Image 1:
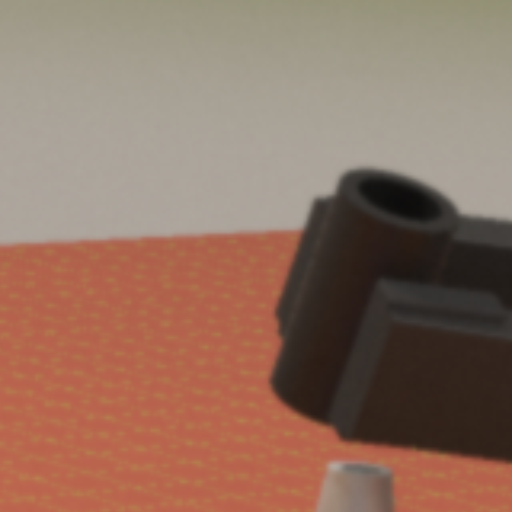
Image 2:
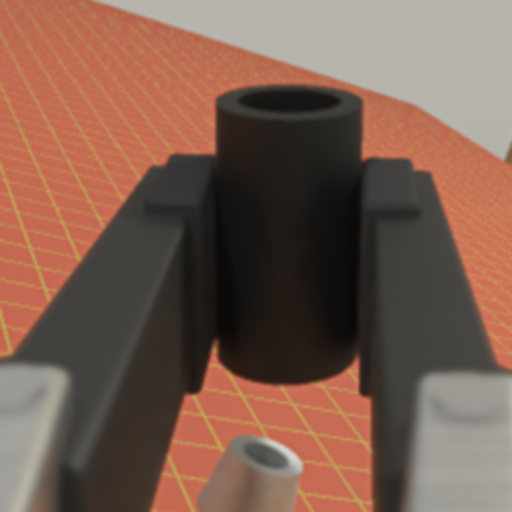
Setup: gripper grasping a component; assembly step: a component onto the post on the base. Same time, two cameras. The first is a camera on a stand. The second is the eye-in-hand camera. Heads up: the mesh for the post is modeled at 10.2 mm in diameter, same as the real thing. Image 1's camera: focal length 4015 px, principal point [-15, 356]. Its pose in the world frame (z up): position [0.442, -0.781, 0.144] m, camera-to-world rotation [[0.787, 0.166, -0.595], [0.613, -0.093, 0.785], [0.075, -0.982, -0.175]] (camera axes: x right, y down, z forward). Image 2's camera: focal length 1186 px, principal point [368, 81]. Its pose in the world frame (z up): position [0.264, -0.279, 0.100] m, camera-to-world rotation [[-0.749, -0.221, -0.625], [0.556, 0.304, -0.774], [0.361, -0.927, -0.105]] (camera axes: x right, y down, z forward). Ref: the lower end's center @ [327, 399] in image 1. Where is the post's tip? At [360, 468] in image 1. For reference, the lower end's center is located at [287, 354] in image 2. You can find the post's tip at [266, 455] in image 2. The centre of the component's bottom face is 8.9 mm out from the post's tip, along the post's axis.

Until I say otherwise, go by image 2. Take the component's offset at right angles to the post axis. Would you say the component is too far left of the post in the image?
Yes

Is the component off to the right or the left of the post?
It's off to the left.

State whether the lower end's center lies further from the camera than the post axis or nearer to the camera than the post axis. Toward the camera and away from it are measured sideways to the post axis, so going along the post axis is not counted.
further

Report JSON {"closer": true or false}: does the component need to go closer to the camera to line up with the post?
{"closer": true}

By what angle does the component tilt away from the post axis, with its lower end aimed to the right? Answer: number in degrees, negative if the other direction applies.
19

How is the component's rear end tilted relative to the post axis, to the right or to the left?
left

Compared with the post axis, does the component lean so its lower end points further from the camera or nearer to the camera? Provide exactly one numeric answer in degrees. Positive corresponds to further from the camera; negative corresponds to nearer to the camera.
8

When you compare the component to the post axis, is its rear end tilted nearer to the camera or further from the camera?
nearer

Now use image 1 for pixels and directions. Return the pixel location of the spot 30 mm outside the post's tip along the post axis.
[382, 227]

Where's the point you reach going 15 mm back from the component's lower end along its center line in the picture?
[366, 293]

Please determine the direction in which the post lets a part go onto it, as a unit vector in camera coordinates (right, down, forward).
[-0.08, 0.98, 0.17]

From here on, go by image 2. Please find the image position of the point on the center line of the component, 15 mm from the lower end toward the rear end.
[288, 221]

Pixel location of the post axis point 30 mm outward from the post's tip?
[371, 188]

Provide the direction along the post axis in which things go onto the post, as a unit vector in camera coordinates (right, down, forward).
[-0.36, 0.93, 0.10]

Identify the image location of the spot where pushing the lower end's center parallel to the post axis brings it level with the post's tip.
[258, 428]

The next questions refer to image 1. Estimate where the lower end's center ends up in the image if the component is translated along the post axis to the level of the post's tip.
[321, 470]
